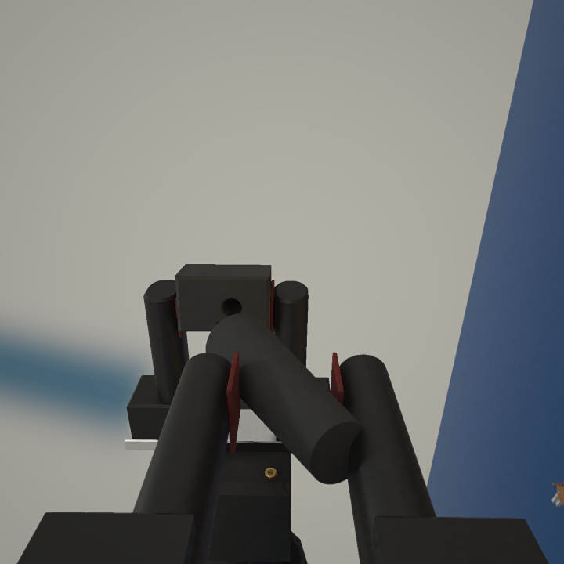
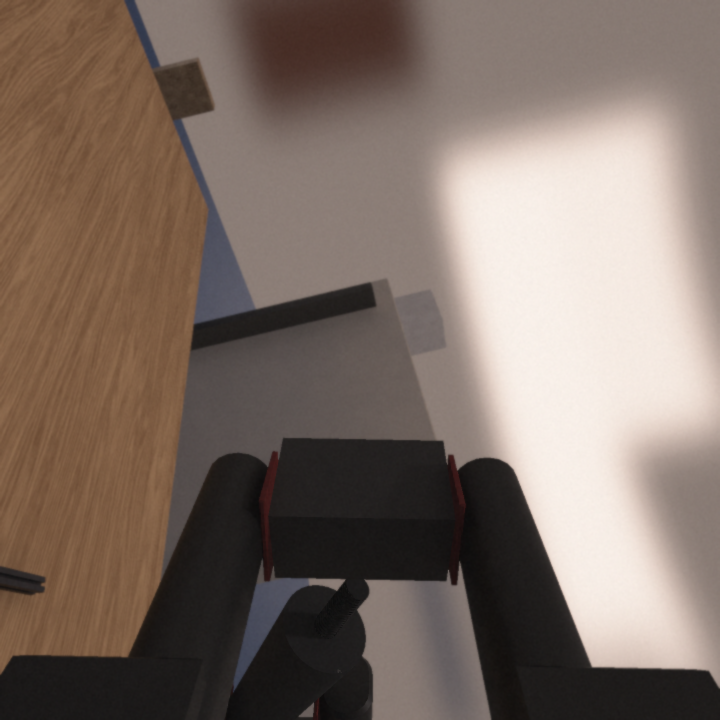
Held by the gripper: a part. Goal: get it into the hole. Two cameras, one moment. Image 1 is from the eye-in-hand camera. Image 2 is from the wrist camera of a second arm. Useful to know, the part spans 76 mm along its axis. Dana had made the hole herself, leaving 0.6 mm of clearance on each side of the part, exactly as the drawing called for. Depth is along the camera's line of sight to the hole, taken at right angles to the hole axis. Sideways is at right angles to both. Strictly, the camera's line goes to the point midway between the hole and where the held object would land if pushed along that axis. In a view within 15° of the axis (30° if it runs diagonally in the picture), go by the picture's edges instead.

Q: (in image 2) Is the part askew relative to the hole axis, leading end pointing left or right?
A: Right
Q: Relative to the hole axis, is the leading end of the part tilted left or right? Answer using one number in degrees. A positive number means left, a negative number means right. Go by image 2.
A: -26
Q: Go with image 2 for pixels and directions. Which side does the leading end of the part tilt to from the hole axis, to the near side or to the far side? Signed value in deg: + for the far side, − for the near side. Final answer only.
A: -1
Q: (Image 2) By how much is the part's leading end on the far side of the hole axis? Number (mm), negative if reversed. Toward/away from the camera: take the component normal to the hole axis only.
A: -4
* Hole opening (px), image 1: (231, 308)
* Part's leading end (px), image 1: (221, 327)
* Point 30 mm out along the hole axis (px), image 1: (220, 341)
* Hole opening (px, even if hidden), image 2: (346, 543)
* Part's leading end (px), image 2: (357, 586)
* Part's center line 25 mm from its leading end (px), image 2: (310, 645)
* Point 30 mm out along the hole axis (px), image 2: (346, 627)
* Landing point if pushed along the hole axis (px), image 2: (358, 558)
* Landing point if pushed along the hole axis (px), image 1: (224, 318)
